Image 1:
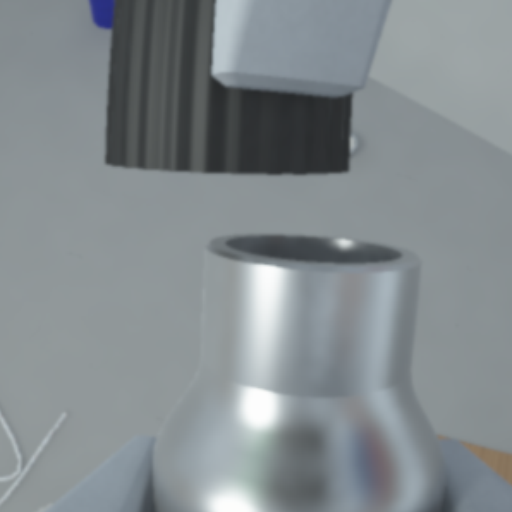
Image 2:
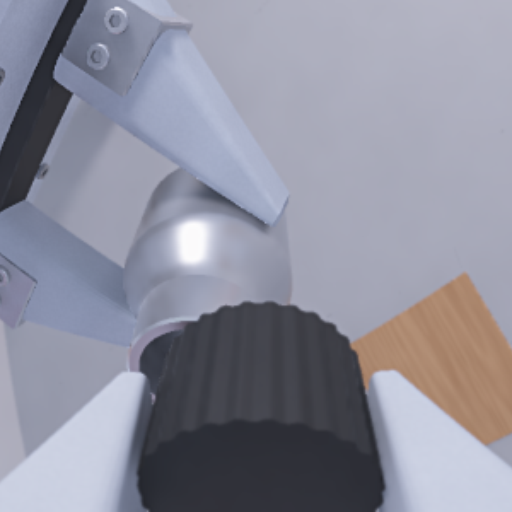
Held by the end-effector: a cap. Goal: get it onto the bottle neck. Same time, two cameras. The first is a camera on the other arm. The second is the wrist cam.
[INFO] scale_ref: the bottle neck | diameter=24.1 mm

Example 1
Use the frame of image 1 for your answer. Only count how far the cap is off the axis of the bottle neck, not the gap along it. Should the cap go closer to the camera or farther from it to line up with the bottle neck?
Closer
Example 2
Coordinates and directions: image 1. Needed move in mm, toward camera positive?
7 mm
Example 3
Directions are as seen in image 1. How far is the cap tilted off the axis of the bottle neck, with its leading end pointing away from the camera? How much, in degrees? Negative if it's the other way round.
3
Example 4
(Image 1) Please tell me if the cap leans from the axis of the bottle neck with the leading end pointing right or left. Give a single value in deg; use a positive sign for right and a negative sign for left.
2
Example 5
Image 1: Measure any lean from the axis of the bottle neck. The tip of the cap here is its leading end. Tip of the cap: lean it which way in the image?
Left
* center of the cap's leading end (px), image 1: x=227, y=165
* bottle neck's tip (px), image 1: x=314, y=247
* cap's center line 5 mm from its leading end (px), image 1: x=228, y=124
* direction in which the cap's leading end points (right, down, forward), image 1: [-0.04, 1.00, 0.06]
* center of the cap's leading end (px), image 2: x=262, y=381
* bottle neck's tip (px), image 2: x=196, y=373
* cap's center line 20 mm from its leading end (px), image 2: x=260, y=482
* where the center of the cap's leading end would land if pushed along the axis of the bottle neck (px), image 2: x=261, y=346
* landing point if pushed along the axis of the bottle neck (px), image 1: x=222, y=233
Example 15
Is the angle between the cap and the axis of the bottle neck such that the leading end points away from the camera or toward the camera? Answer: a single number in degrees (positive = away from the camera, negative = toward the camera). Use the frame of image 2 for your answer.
3
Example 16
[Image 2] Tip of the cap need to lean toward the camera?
Yes
